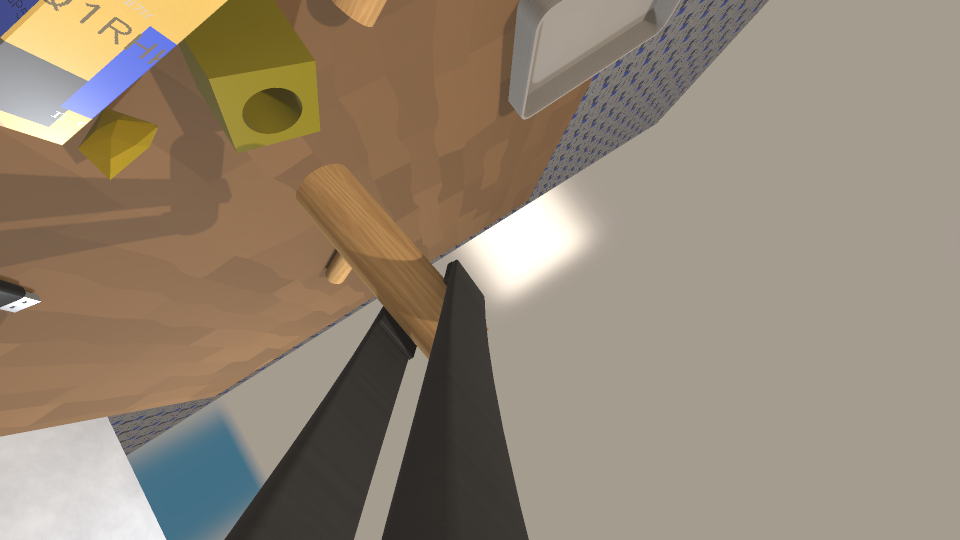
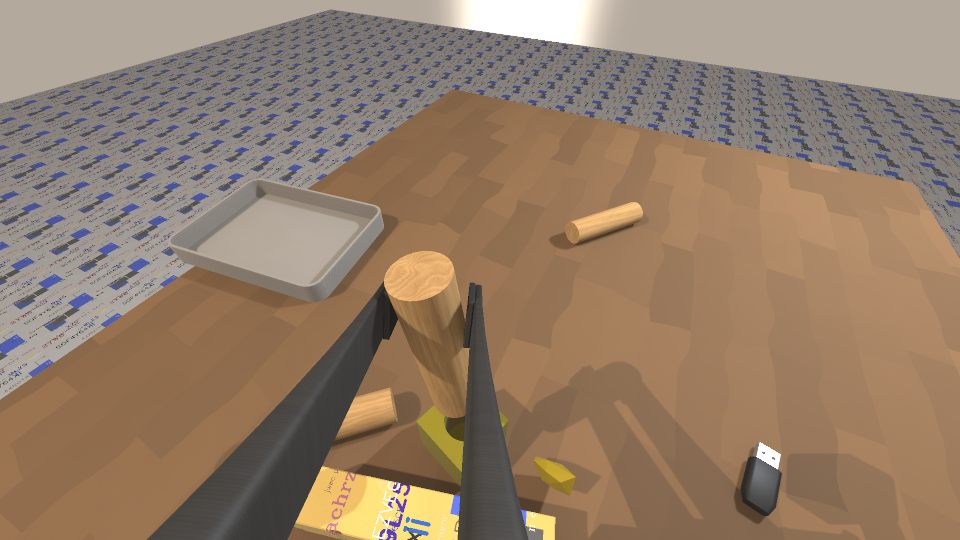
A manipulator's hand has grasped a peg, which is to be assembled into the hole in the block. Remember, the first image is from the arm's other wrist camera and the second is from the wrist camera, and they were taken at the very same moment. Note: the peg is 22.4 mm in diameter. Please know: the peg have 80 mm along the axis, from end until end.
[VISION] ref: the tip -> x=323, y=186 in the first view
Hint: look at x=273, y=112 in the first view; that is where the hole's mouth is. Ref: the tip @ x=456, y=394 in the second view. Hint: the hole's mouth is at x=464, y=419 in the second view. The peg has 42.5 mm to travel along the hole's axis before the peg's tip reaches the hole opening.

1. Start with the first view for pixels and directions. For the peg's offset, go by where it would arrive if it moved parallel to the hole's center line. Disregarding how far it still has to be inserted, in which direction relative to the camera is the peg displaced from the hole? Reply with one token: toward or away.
toward
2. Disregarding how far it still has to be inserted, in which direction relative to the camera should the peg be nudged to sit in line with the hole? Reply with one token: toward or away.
away
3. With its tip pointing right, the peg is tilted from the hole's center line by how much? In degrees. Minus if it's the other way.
-7
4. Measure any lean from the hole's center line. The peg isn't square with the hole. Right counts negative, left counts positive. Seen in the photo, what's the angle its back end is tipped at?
-7°
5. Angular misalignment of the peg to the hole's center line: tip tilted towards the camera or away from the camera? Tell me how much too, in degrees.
away, 1°
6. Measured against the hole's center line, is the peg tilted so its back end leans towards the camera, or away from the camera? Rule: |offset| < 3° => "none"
none
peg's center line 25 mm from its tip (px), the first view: x=365, y=235
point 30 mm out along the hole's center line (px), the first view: x=310, y=169
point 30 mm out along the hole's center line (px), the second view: x=464, y=396
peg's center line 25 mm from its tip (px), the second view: x=447, y=366
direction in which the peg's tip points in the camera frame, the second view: [0.12, 0.71, 0.70]
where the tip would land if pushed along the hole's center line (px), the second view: x=458, y=427
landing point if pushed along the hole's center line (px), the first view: x=269, y=101
